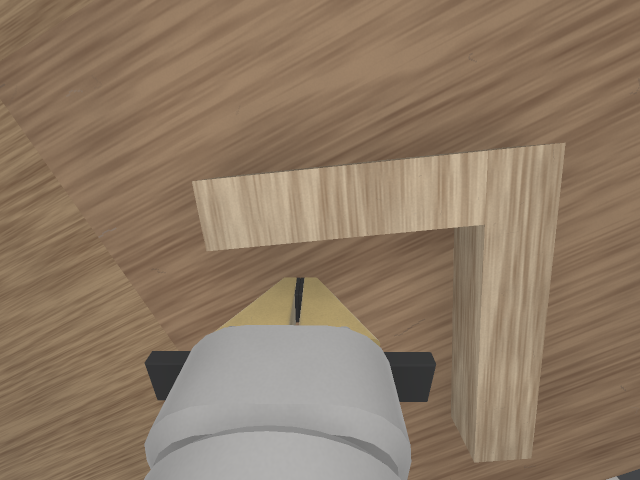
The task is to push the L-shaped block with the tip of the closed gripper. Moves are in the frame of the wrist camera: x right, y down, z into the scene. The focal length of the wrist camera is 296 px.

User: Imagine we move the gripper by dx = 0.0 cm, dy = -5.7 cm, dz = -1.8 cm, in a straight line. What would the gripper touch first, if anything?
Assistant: The L-shaped block

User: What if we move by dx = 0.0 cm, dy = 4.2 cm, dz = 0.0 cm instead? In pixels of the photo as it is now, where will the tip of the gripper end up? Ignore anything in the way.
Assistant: (301, 374)
